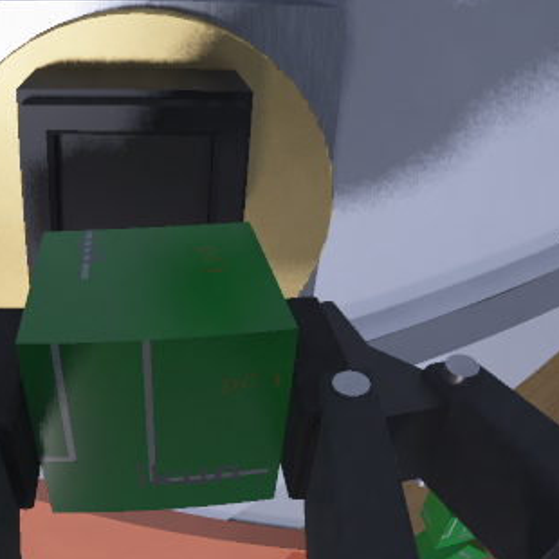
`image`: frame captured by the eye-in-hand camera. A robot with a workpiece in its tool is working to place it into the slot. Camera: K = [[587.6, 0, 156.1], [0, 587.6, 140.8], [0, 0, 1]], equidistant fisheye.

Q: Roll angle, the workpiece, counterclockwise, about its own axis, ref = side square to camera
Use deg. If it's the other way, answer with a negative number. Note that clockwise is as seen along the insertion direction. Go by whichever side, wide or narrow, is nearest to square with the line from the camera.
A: -2
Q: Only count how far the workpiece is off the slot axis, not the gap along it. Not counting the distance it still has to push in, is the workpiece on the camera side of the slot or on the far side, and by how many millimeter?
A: On the far side, 2.9 mm.
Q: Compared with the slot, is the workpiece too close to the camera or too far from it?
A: Too far
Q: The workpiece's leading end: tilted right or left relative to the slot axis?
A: left
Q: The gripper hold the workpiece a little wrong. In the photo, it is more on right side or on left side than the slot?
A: Right side
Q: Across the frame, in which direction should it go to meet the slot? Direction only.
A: left
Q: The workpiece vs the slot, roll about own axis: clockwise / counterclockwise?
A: counterclockwise
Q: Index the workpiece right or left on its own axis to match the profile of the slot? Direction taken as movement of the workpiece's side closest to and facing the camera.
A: right
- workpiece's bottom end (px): [150, 313]
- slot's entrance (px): [133, 211]
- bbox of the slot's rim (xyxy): [52, 136, 215, 278]
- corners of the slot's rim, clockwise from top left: [52, 136], [215, 138], [206, 278], [59, 276]
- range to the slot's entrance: 12.9 cm
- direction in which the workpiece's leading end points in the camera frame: [-0.06, -0.30, 0.95]
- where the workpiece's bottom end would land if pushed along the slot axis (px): [148, 223]
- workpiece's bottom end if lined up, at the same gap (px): [130, 299]
